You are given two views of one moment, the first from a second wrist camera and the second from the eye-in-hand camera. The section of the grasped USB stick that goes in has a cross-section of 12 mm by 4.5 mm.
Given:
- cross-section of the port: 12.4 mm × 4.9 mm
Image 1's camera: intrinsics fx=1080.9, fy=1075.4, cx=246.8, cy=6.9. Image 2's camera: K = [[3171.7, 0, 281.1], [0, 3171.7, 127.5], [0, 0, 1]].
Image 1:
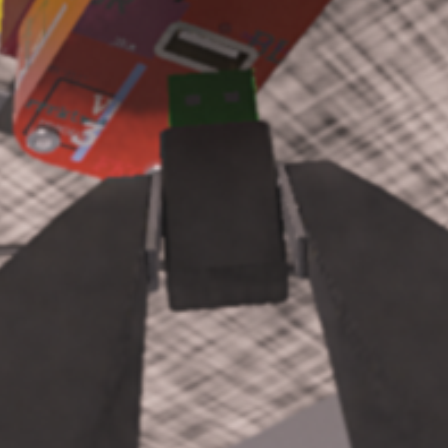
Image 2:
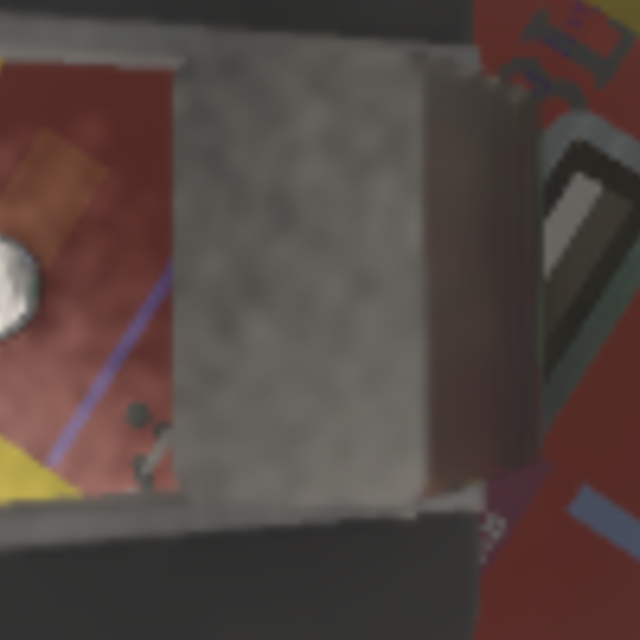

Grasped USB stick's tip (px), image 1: [210, 81]
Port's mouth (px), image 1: [206, 52]
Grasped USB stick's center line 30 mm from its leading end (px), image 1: [225, 254]
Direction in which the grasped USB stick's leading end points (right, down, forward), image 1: [-0.08, -0.63, 0.77]
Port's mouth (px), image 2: [546, 281]
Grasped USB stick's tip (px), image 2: [491, 276]
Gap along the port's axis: 7.5 mm
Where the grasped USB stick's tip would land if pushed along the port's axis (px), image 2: [520, 283]
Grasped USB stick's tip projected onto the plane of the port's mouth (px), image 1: [205, 46]

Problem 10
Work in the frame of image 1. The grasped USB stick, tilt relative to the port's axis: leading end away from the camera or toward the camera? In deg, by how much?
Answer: Away, 1°

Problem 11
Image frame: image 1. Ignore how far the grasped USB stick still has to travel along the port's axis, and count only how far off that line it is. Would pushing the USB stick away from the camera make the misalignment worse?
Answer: No

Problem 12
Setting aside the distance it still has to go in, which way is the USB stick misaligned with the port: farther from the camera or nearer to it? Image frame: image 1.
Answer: Nearer

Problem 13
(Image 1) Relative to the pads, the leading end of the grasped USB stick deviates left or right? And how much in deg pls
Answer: 0°

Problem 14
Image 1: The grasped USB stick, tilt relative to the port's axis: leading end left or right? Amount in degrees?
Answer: Right, 2°

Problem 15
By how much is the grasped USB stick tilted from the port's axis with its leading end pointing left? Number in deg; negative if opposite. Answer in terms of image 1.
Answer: -2

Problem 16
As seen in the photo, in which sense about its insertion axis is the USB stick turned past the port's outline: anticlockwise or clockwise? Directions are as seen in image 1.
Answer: anticlockwise
